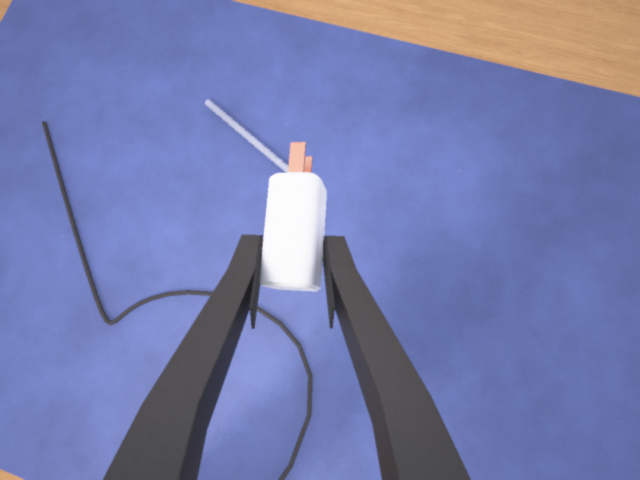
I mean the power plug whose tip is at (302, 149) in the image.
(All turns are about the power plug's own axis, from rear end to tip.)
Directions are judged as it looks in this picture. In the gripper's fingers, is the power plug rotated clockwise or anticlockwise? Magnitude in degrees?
16° anticlockwise
